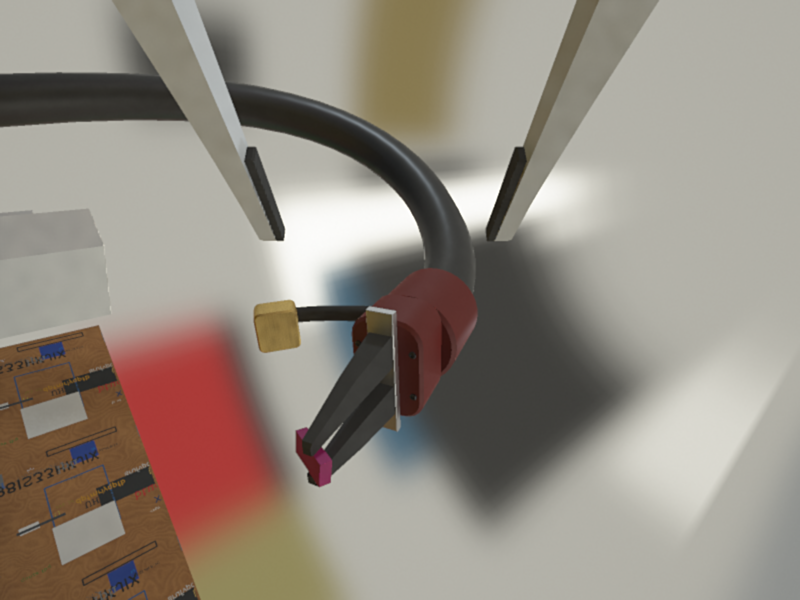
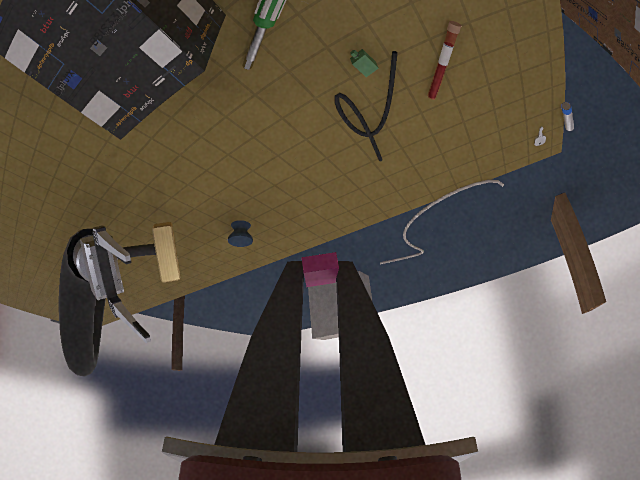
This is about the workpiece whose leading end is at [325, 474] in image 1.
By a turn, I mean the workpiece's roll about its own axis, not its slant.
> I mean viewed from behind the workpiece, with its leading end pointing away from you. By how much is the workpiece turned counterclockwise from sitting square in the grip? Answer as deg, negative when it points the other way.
9.1
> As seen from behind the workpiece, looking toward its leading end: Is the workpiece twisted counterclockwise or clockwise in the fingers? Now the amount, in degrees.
counterclockwise, 9.1°
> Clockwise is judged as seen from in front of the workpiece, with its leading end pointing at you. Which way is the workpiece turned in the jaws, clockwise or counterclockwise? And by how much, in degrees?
clockwise, 9.1°
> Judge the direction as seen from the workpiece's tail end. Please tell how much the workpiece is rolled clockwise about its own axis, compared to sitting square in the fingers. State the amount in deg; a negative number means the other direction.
-9.1
